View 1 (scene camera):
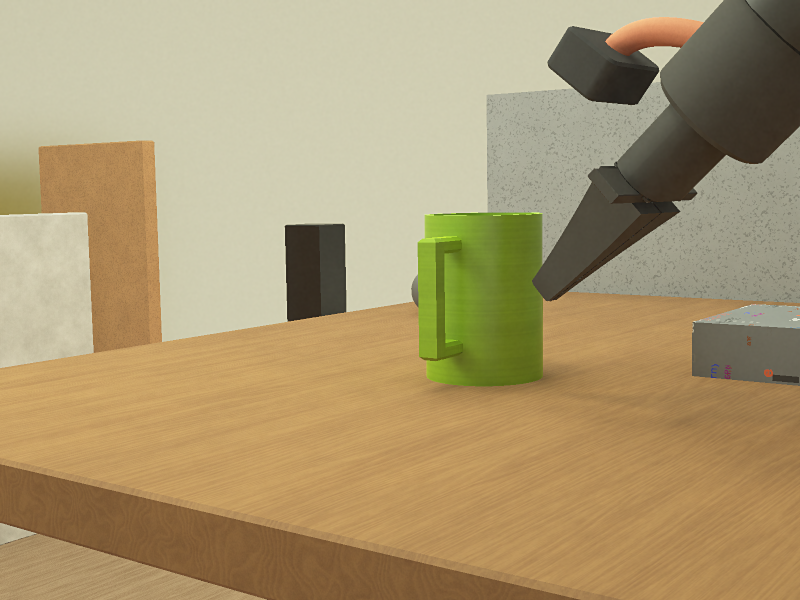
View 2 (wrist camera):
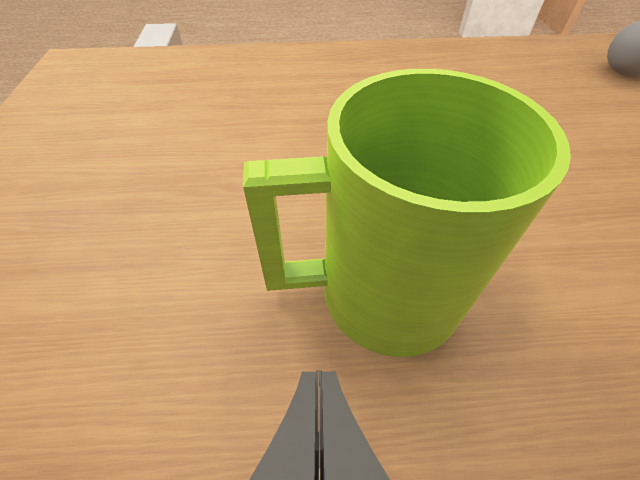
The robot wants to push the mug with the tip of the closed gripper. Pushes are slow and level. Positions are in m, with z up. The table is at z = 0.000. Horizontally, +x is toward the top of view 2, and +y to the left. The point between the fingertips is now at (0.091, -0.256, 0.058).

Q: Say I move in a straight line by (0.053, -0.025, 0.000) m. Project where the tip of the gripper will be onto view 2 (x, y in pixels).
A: (385, 244)

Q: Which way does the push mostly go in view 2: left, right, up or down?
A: up

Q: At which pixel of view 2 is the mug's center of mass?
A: (393, 239)

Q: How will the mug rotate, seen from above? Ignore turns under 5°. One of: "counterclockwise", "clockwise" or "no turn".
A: no turn
